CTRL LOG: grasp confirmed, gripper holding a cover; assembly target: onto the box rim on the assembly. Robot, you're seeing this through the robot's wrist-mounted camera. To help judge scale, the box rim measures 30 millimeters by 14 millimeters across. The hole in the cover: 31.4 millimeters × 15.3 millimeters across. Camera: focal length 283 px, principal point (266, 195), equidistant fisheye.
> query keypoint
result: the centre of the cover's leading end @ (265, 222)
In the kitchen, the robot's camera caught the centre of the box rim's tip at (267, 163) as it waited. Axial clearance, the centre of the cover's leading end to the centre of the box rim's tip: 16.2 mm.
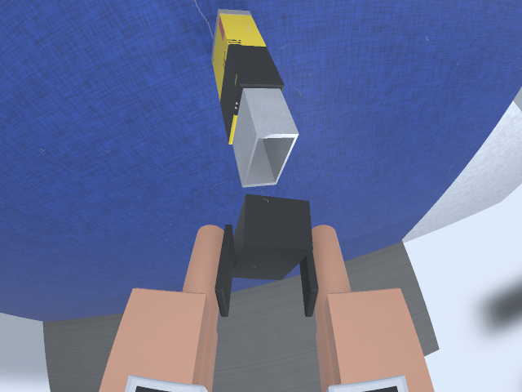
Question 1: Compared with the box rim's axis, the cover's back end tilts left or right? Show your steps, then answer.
Leading end at (265, 222)
10 mm back along its center line: (265, 248)
If it were straight, that would be at (272, 247)
The difference has a component of 6.4 px left
At about 2.87 px/mm, that's 6.4 / 2.87 = 2.2 mm
Its back end leans asin(2.2 / 10) = 13° that way, so its leading end points right
=> left
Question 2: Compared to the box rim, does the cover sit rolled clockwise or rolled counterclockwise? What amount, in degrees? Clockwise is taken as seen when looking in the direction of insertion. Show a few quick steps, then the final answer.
Across its leading end, its midline runs from (238, 219) to (292, 224)
Matched to the box rim, that would run from (238, 219) to (292, 224)
So it's rolled about 0°
=> 0 degrees
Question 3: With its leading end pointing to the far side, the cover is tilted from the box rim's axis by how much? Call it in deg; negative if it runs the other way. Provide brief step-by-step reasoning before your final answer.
Leading end at (265, 222)
10 mm back along its center line: (265, 248)
If it were straight, that would be at (272, 247)
The difference has a component of 0.7 px to the near side
At about 0.86 px/mm, that's 0.7 / 0.86 = 0.8 mm
Its back end leans asin(0.8 / 10) = 5° that way, so its leading end points to the far side
=> 5
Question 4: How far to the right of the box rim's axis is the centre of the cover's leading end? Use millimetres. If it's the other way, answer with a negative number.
-6.2
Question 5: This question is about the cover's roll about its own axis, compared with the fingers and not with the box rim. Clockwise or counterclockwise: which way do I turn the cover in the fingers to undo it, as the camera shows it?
counterclockwise
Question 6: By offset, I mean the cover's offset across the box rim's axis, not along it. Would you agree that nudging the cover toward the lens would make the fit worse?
No
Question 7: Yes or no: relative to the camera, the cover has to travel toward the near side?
Yes
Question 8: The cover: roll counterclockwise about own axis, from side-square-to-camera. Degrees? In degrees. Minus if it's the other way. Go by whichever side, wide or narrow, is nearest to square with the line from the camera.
-12
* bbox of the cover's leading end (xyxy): [232, 193, 309, 242]
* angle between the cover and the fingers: 24 degrees
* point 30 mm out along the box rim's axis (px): (291, 242)
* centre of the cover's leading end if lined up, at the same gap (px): (279, 203)
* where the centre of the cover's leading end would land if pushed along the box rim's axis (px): (256, 184)
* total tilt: 14 degrees
